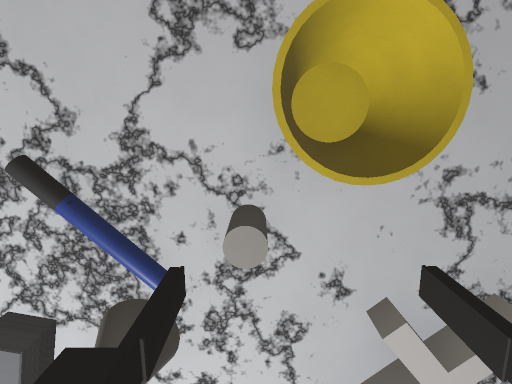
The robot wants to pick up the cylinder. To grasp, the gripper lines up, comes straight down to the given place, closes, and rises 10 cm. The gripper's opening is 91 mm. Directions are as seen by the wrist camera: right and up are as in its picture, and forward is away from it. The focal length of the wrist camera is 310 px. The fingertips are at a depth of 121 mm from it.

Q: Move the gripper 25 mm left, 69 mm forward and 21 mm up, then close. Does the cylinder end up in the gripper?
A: No.
